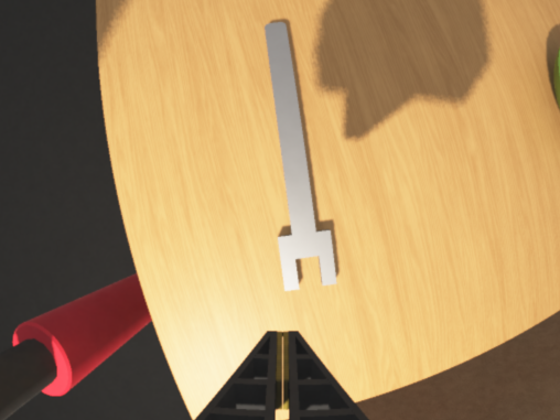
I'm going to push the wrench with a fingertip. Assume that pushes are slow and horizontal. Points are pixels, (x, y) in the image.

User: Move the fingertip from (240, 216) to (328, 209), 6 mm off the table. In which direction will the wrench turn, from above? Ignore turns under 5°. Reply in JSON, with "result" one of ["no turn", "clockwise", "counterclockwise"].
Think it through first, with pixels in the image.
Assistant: In the image, it goes mostly right.
The center of mass is at (293, 159).
The push's line passes below the center of mass.
Pushing right, below the center of mass, turns it counterclockwise.
Answer: {"result": "counterclockwise"}
